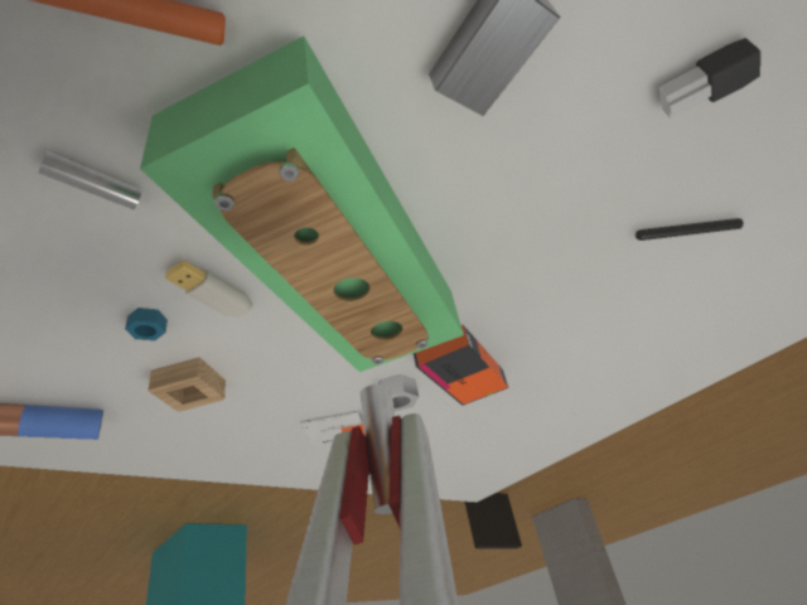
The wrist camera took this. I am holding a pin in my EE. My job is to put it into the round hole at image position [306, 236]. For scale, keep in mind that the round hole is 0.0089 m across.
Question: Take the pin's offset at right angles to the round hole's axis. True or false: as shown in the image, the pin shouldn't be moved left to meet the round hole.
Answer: False

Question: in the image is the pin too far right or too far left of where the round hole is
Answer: too far right

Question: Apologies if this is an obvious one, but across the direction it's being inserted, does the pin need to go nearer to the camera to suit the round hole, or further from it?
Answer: further

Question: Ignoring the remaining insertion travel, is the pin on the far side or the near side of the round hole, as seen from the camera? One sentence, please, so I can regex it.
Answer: It is on the near side.

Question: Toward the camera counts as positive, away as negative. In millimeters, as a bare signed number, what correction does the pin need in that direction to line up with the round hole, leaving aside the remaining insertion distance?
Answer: -4
